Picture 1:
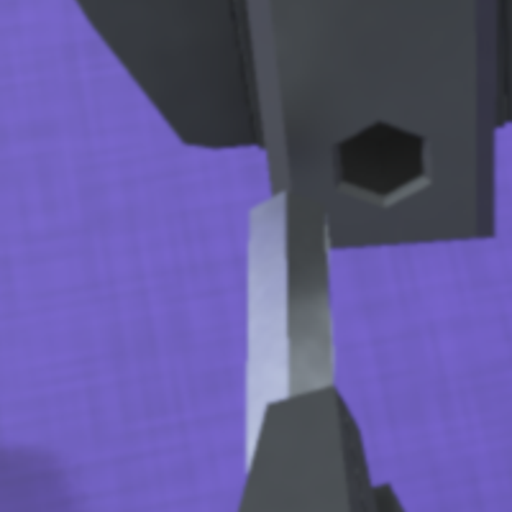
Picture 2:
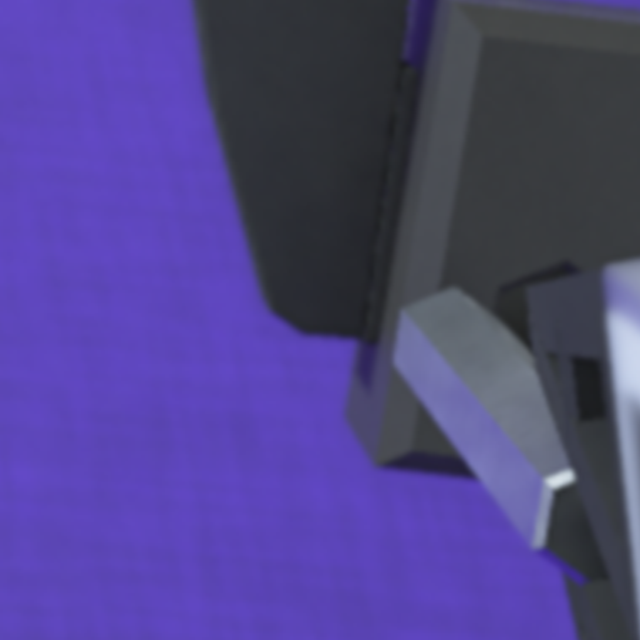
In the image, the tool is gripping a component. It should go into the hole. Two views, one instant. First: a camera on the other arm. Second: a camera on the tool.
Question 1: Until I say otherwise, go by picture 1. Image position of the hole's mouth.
[382, 164]

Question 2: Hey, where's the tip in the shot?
[289, 220]

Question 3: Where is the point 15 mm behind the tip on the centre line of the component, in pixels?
[292, 373]

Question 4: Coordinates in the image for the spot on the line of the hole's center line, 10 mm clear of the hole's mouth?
[390, 256]

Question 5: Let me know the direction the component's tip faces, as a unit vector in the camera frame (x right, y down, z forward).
[-0.09, -0.67, 0.73]

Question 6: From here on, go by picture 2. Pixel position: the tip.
[444, 340]

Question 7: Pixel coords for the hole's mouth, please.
[554, 331]

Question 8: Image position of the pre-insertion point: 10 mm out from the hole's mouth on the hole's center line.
[589, 364]

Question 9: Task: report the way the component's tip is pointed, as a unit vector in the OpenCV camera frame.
[0.07, -0.22, 0.97]

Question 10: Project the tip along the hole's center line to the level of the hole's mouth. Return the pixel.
[430, 324]

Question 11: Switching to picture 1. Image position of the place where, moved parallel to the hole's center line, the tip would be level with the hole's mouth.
[288, 176]

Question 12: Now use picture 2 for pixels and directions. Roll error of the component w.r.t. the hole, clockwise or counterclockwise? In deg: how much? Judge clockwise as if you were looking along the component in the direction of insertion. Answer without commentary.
0°

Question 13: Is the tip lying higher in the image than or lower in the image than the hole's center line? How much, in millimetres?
Higher, 0.3 mm

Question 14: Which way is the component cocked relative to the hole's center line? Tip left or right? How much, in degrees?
0°

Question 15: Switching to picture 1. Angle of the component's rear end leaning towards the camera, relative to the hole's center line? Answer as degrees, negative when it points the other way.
0
